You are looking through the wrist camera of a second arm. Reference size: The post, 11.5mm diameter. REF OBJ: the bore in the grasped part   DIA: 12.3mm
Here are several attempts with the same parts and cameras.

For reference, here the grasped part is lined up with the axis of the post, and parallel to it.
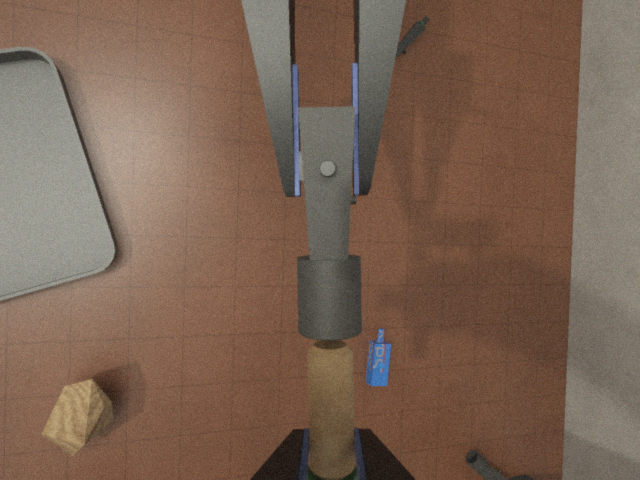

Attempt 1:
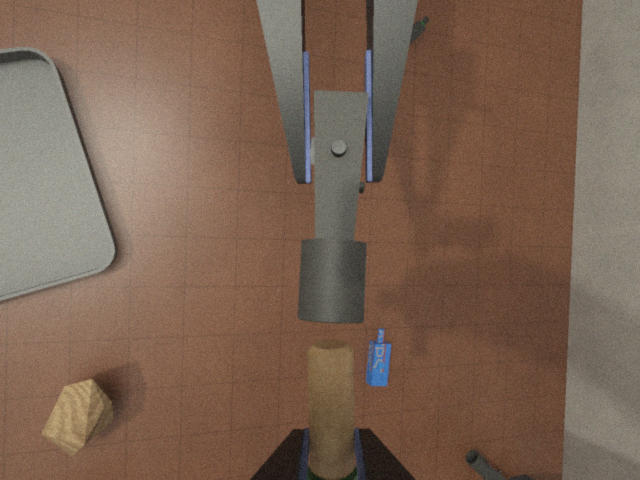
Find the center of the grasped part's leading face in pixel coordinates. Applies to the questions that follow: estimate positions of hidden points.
(330, 320)
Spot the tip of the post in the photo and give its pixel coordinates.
(330, 344)
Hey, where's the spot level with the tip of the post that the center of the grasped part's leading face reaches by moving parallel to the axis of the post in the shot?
(330, 350)

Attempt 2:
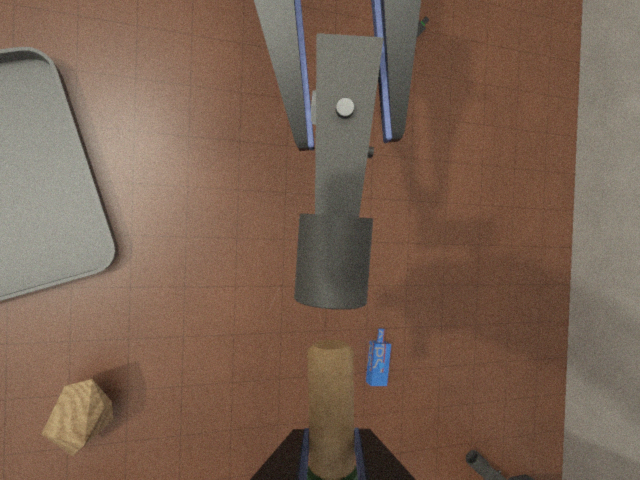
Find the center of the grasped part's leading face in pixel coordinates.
(330, 301)
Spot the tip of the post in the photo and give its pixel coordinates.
(330, 344)
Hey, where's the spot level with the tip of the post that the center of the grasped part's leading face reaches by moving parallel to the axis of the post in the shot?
(331, 361)

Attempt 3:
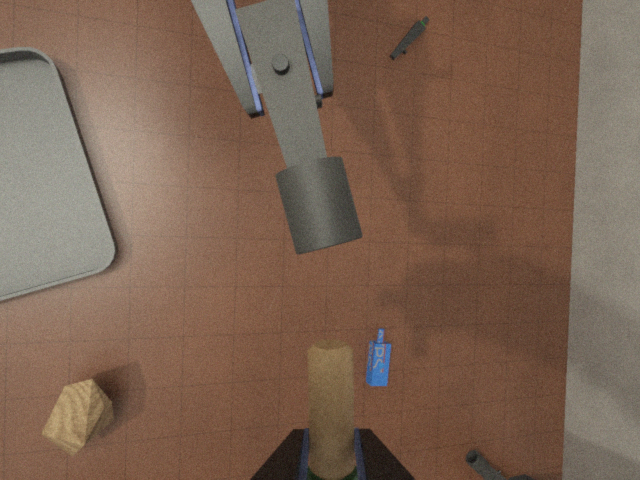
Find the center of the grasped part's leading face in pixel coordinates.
(329, 246)
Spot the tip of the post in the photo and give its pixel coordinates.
(330, 344)
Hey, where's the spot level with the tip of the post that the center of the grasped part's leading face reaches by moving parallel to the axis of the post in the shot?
(331, 353)

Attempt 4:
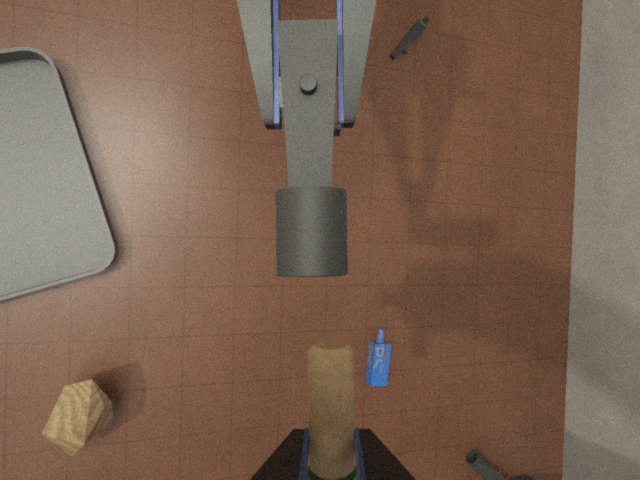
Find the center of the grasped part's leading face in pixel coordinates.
(312, 275)
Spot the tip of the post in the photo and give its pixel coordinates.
(330, 344)
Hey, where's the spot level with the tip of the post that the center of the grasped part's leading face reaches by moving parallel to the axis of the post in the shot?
(313, 359)

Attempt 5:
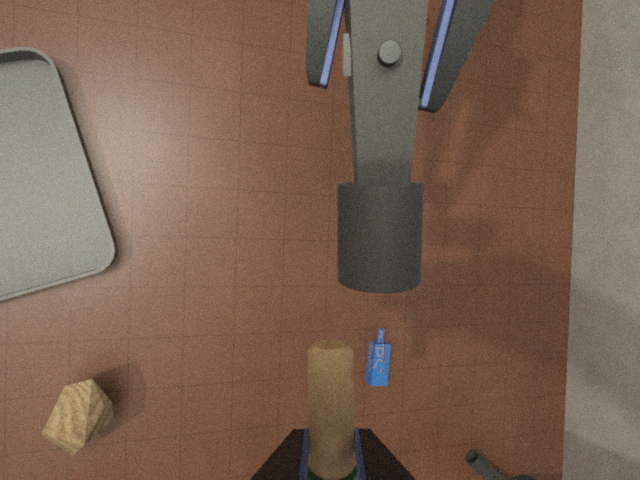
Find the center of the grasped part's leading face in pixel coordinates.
(378, 280)
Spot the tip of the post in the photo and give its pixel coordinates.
(330, 344)
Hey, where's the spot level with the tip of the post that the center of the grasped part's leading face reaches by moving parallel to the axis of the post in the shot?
(379, 378)
